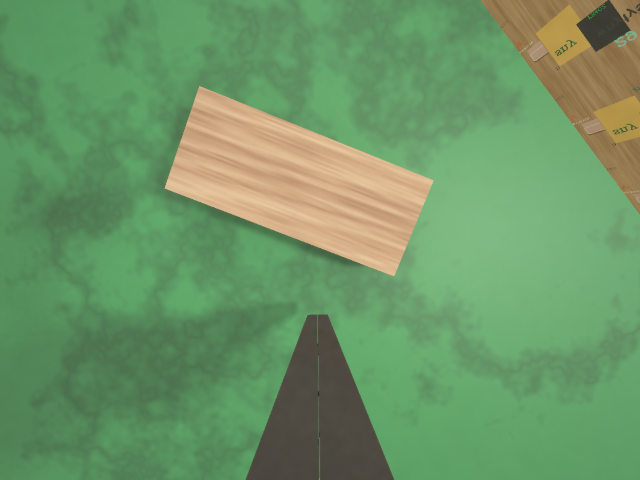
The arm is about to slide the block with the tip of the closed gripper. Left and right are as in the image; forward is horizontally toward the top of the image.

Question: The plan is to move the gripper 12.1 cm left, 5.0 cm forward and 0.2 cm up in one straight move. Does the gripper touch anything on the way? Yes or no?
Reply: No

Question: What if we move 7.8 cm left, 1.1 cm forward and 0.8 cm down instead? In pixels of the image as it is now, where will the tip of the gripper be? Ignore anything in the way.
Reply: (195, 298)

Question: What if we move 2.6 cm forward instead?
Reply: (317, 277)

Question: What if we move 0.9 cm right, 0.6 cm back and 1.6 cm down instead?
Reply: (330, 318)

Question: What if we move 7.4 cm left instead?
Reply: (197, 319)

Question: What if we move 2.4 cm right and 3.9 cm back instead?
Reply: (356, 379)

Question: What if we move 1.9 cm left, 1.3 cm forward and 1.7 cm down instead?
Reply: (289, 289)
